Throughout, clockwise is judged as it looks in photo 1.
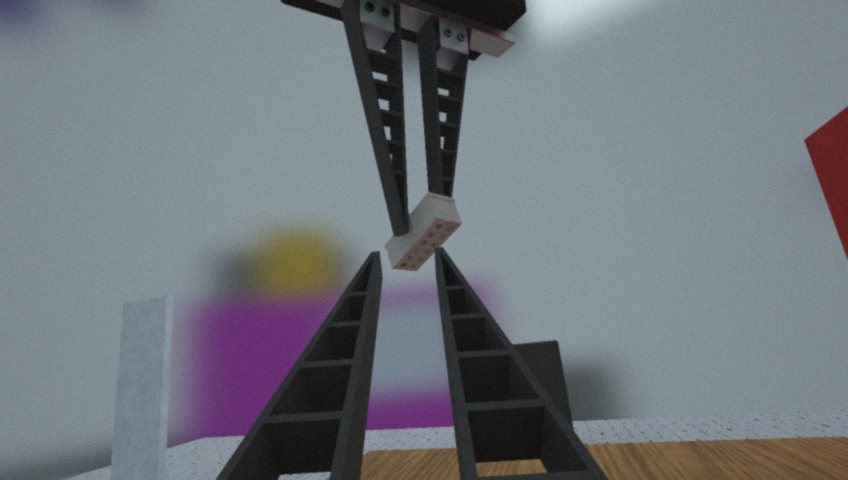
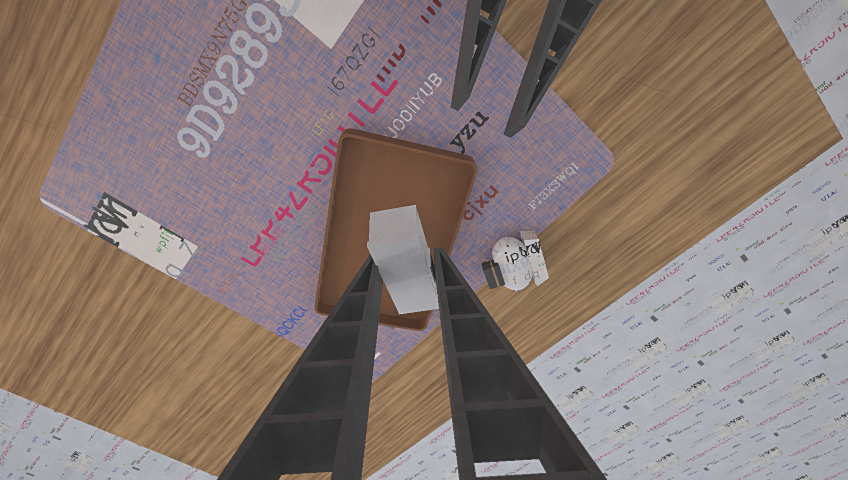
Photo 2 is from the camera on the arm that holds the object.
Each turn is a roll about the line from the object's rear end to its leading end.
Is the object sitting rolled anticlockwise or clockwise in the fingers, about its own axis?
Clockwise
